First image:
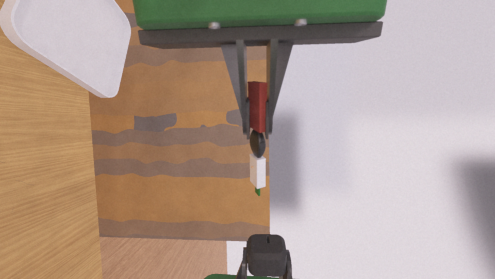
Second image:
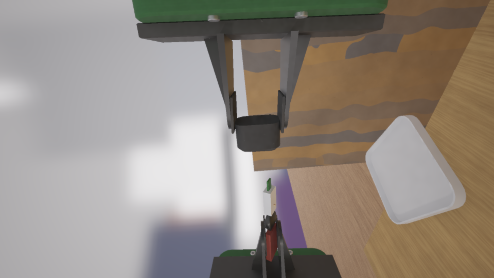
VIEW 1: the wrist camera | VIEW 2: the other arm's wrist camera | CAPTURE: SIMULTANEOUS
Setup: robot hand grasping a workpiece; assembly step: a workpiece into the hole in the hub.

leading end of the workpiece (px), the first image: (257,193)
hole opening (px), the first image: (268,239)
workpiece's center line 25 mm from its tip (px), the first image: (257,157)
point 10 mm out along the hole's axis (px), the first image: (268,226)
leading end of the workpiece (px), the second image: (268,179)
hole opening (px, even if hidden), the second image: (256,144)
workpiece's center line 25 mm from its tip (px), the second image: (270,209)
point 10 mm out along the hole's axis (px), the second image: (257,159)
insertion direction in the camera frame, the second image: [-0.08, -0.93, -0.35]
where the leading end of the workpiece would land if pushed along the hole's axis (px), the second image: (266,139)
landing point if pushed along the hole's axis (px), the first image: (257,231)
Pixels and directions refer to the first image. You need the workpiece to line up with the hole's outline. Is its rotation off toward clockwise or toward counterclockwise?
It's off toward counterclockwise.
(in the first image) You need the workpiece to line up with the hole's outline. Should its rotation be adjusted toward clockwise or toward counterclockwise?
It should be adjusted toward clockwise.
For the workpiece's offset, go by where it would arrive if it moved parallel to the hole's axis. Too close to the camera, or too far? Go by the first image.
Too far.
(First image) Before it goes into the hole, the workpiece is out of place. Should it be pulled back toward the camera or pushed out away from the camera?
Pulled back
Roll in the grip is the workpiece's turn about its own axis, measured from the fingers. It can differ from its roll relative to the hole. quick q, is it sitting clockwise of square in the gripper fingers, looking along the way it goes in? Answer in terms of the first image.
no
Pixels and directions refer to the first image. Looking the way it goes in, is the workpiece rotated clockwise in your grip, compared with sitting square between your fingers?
No
